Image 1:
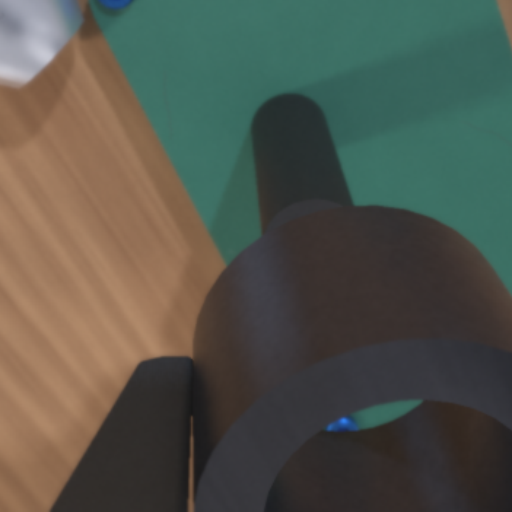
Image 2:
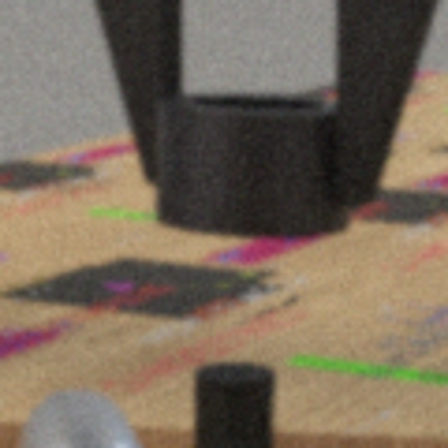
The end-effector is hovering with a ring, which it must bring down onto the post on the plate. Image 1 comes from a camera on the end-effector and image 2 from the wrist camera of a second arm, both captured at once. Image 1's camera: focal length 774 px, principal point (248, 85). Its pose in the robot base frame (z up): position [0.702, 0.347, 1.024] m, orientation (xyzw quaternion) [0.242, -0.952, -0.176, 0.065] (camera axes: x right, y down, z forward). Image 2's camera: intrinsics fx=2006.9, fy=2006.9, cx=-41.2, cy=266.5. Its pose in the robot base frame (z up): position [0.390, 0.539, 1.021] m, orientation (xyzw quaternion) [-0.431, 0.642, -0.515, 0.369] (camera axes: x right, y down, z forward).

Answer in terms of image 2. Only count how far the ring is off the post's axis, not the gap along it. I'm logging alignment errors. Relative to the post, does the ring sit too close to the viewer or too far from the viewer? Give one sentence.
It sits too far from the viewer.

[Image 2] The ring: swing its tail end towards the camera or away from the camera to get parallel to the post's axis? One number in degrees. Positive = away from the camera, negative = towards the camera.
-1

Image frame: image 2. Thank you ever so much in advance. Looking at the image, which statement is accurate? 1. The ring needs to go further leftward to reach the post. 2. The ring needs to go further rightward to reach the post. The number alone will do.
1

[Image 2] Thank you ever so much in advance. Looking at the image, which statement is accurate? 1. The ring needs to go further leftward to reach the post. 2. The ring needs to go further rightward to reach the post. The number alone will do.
1

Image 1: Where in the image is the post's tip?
(313, 243)

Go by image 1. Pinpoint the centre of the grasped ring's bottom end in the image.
(351, 345)

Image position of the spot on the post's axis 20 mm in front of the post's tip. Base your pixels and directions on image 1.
(336, 352)

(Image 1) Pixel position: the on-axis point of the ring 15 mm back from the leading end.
(389, 469)

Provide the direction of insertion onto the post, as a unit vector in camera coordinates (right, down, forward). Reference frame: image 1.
[-0.04, -0.37, 0.93]

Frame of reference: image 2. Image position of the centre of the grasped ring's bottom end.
(251, 222)

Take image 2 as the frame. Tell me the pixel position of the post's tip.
(234, 371)

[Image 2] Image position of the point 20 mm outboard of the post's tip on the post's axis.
(234, 248)

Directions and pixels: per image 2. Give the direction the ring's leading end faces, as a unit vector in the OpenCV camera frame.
[-0.02, 0.98, 0.19]

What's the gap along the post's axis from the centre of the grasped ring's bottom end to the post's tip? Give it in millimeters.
24 mm

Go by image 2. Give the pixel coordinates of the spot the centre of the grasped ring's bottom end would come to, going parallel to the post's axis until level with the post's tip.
(251, 367)

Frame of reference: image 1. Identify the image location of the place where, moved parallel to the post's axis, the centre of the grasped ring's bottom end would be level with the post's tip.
(320, 217)

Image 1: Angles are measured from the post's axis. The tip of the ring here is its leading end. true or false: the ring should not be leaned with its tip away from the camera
true

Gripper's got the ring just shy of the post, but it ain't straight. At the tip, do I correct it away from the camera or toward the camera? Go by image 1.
Toward
